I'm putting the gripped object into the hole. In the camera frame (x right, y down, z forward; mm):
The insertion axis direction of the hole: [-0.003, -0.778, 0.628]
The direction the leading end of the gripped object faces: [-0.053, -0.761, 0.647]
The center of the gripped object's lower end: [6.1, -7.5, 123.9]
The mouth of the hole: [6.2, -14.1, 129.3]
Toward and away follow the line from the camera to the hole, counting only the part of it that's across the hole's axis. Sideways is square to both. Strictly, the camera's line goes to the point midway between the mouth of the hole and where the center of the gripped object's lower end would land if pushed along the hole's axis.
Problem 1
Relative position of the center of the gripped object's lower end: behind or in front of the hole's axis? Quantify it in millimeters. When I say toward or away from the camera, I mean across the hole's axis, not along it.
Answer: 0 mm

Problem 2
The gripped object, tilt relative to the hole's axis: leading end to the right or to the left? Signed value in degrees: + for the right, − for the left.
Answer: -3

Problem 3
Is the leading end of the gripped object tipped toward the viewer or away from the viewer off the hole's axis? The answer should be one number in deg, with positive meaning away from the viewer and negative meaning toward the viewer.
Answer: +1
